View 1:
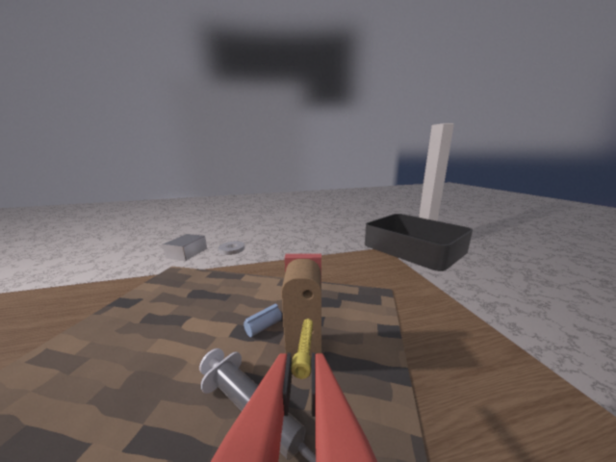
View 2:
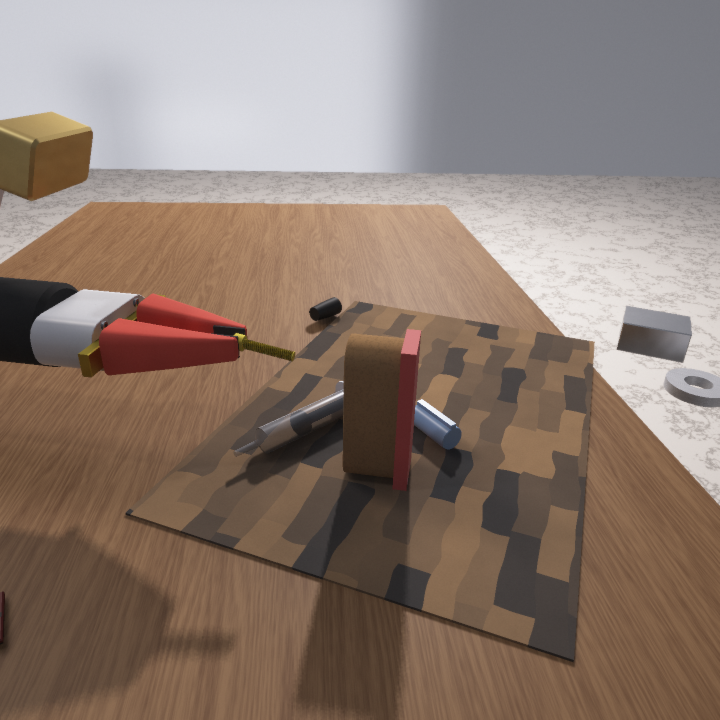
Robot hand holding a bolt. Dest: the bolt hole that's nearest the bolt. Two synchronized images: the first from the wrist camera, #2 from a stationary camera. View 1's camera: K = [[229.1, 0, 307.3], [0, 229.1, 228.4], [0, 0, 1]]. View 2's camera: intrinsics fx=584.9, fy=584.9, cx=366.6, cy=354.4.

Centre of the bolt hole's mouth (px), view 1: (307, 294)
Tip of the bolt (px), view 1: (308, 323)
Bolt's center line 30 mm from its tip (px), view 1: (302, 361)
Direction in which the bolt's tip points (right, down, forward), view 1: [0.09, -0.19, 0.98]
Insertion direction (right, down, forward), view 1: [0.03, -0.32, 0.95]
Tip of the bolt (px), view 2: (293, 356)
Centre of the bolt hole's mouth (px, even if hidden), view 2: (347, 363)
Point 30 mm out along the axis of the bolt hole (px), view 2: (294, 357)
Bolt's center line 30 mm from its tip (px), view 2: (243, 343)
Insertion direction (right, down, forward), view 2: [0.99, 0.10, -0.13]
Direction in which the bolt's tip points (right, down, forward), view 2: [0.96, 0.25, -0.12]
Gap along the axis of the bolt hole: 3.0 cm
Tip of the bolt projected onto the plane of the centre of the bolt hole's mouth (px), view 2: (346, 362)
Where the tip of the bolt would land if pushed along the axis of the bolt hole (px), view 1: (309, 293)
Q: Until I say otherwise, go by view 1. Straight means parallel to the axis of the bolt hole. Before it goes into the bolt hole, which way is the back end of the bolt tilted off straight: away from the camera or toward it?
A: The back end is tilted 8° toward the camera.
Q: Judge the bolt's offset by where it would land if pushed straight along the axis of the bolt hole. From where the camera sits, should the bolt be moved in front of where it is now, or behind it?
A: behind
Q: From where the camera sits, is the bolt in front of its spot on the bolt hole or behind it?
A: in front
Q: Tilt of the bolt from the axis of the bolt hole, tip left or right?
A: Right
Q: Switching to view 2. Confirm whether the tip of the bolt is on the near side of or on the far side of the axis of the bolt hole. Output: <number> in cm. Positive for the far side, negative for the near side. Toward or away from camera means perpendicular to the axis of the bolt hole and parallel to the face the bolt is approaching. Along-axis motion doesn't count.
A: -0.2
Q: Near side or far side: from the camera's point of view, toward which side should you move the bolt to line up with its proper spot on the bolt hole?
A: Far side
